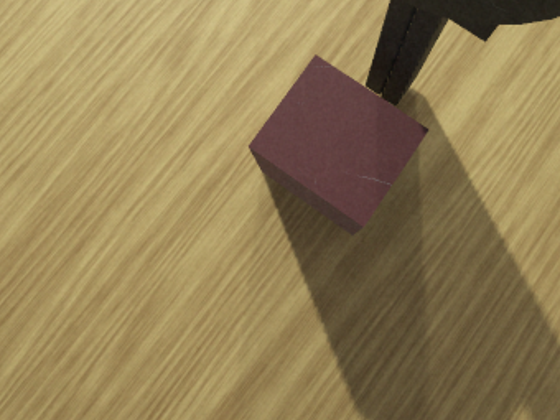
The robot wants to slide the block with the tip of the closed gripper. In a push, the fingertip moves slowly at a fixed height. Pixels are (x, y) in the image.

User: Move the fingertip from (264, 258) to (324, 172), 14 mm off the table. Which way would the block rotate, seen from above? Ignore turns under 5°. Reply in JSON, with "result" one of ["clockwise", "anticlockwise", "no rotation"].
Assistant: {"result": "no rotation"}
